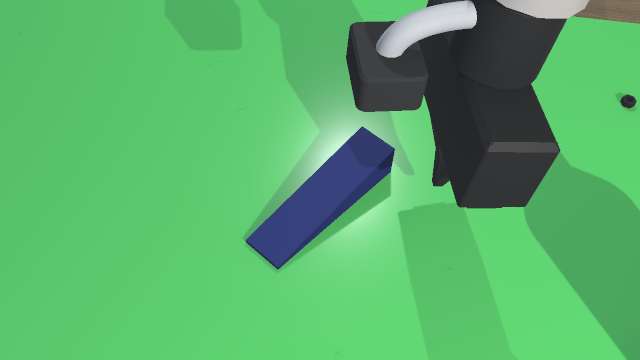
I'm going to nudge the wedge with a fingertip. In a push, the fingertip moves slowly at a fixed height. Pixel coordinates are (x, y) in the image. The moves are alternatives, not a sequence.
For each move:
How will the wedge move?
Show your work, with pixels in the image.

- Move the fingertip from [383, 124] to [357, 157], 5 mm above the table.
Center of mass: [336, 185]
Looking along the push, its line passes 2 mm right of the center of mass.
That leaves almost no lever to turn it.
Answer: It slides along with almost no turn.

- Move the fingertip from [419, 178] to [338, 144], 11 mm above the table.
Center of mass: [336, 185]
Looking along the push, its line passes 31 mm right of the center of mass.
Pushing on the right turns it counterclockwise.
Answer: It slides, and turns counterclockwise by about 40° (seen from above).

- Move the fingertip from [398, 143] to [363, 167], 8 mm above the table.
Center of mass: [336, 185]
The line of the push goes through the center of mass.
That leaves almost no lever to turn it.
Answer: It slides along with almost no turn.
